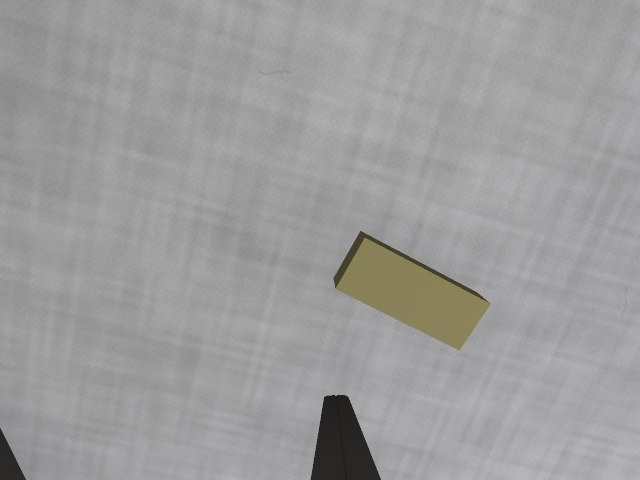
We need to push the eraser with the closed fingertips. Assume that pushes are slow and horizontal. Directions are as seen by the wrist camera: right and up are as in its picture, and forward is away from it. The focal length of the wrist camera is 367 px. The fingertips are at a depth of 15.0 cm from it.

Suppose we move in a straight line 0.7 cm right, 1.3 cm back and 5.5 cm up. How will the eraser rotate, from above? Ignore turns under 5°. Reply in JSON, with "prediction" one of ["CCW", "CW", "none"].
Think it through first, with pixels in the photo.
The push goes from (335, 401) to (355, 267).
In the photo, it goes mostly up.
The center of mass is at (409, 290).
The push's line passes left of the center of mass.
Pushing up, left of the center of mass, turns it clockwise.
Answer: {"prediction": "CW"}
